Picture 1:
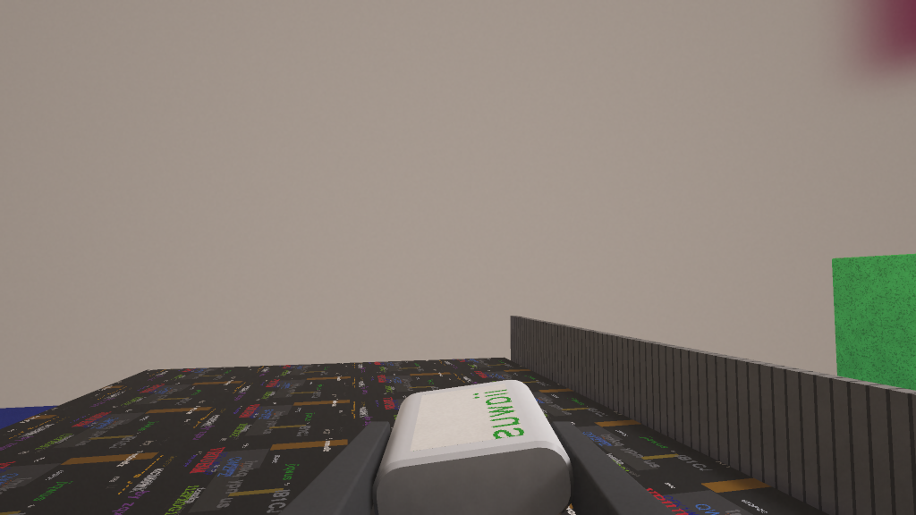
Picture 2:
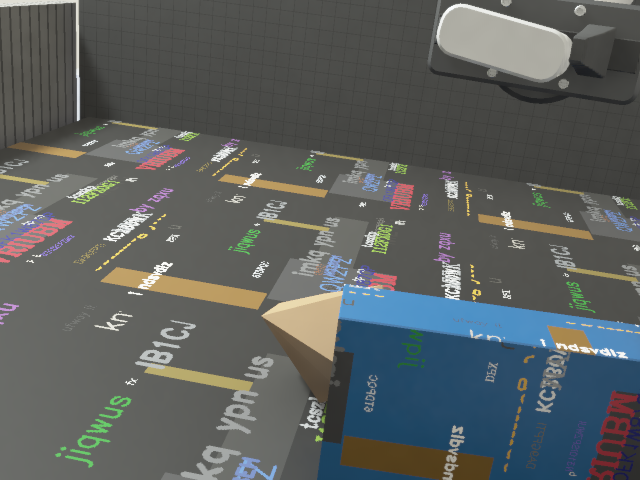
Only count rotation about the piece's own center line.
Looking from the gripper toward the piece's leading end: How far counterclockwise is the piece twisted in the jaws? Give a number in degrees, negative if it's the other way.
8
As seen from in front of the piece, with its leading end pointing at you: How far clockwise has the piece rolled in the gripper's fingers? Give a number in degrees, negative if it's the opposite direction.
8
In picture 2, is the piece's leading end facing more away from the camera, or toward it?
Toward
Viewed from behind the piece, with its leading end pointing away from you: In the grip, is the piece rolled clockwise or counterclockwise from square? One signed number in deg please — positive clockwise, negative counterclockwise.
-8
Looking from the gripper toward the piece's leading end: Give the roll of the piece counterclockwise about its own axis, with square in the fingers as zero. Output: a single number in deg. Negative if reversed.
8
